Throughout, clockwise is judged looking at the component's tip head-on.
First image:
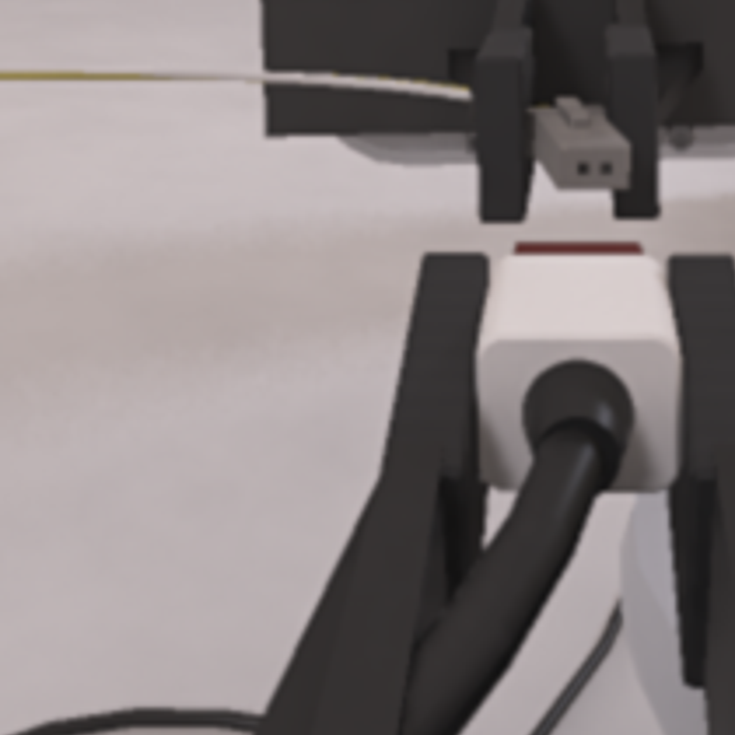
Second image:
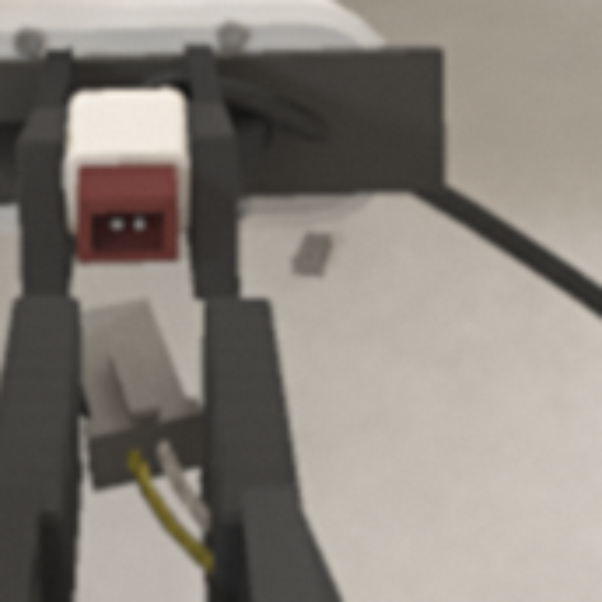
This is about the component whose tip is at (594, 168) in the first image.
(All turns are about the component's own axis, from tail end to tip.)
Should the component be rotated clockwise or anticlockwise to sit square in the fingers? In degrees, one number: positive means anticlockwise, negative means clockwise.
4
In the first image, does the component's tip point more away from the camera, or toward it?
Toward
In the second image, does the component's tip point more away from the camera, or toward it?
Away
